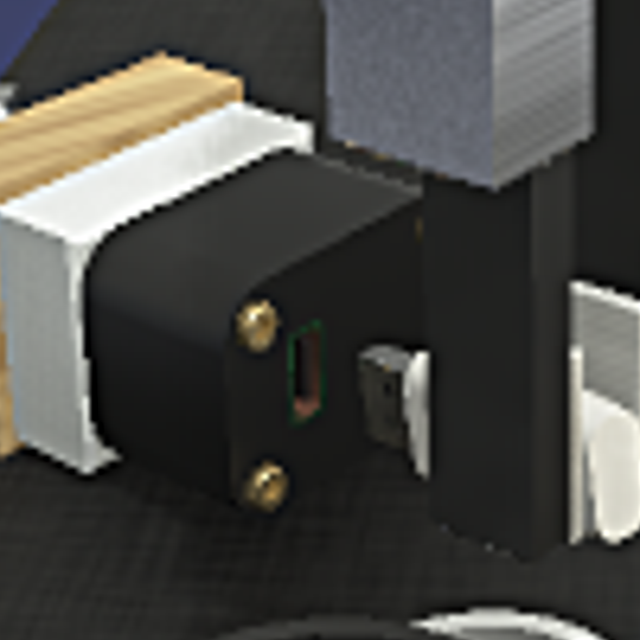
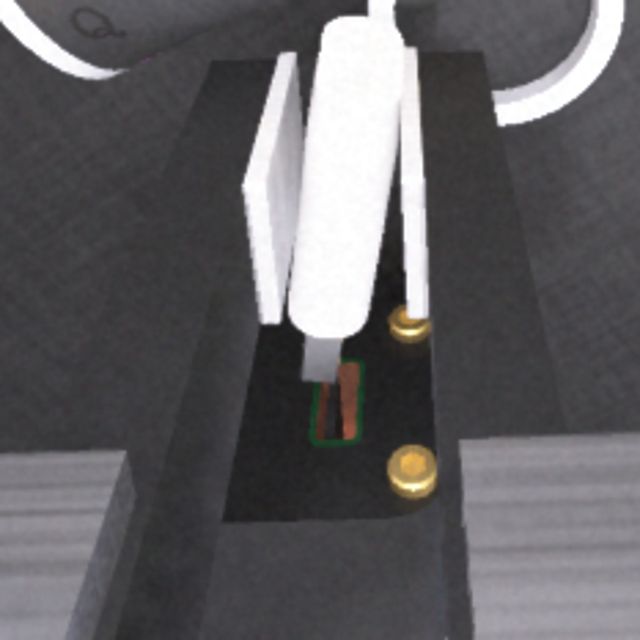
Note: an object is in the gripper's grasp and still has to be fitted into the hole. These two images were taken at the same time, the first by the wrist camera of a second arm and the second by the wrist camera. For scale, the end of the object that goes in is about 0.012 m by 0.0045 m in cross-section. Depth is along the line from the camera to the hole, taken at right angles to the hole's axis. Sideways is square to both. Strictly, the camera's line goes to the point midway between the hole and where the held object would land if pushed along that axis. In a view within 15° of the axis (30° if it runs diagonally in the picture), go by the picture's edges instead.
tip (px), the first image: [375, 390]
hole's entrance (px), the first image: [307, 373]
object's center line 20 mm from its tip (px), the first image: [477, 427]
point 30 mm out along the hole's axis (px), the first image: [486, 443]
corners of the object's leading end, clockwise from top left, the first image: [356, 354], [382, 343], [395, 425], [369, 437]
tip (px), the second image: [321, 341]
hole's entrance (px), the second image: [338, 399]
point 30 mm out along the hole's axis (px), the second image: [321, 215]
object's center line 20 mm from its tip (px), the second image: [337, 231]
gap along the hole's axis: 11 mm
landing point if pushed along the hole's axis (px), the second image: [327, 403]
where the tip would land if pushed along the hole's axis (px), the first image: [313, 366]

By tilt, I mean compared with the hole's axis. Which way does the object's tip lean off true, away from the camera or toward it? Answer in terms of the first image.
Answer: Away

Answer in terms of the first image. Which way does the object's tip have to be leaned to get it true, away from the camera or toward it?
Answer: Toward

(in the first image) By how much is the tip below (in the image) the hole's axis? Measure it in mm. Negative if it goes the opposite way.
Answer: -1

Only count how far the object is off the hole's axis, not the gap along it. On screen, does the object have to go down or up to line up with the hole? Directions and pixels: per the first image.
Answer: Down

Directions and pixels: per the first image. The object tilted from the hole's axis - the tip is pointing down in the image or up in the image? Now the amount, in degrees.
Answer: 1° down

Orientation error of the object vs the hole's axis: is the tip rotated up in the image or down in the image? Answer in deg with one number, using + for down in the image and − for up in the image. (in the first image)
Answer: 1

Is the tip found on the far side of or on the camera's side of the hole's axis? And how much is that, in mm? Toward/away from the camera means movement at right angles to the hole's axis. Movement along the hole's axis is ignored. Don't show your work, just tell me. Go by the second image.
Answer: 0 mm
